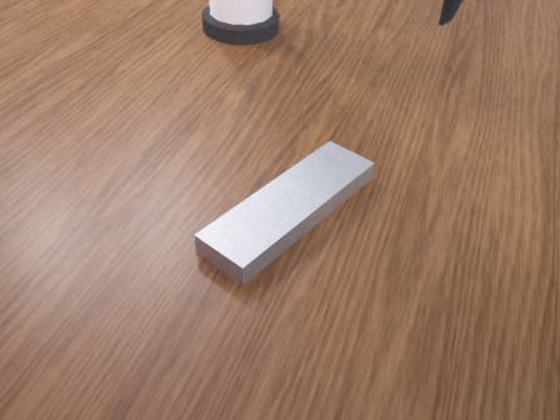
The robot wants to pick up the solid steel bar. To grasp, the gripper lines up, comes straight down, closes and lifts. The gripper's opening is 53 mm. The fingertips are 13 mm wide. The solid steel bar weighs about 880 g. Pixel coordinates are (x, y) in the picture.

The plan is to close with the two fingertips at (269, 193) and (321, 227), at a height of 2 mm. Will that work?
Yes.
